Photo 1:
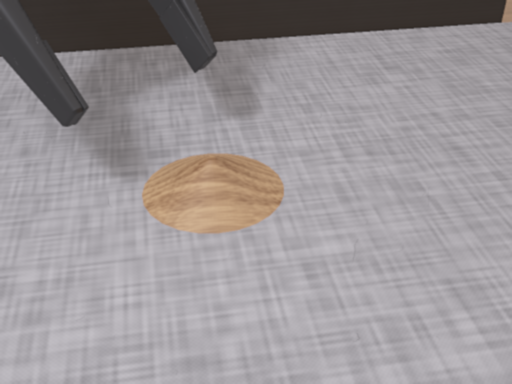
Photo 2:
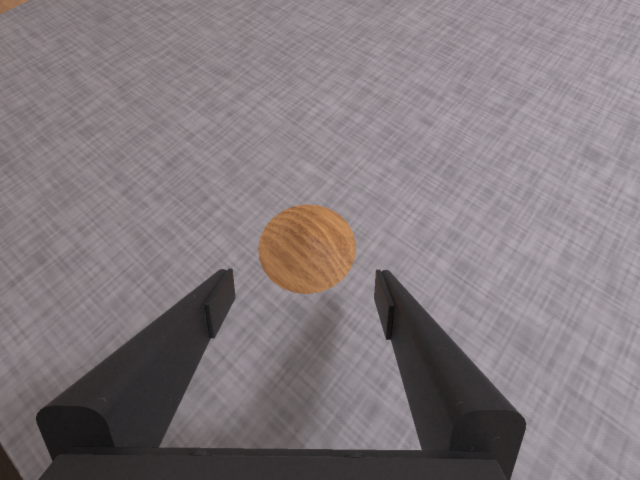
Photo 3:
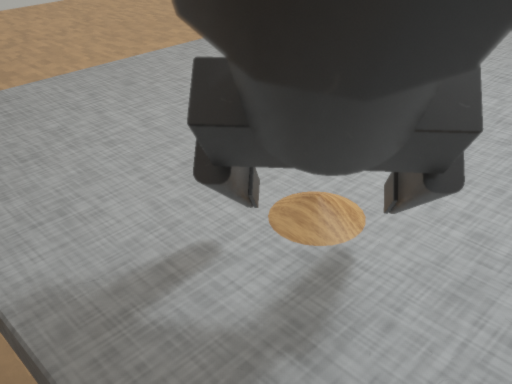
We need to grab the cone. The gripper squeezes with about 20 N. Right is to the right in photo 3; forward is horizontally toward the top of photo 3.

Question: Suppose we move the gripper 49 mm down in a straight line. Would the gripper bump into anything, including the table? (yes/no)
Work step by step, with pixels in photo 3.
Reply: Path of the gripper's tip: (320, 196) to (317, 260)
Height above the table: 42 mm to -7 mm
After 37 mm, a finger hits the table at (380, 261).
Answer: yes
